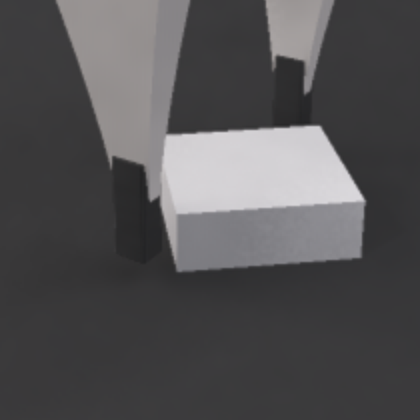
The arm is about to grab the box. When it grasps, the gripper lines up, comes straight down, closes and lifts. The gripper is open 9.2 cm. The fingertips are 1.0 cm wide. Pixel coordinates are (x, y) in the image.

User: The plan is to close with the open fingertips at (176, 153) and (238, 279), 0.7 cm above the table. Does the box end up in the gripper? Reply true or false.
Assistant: true
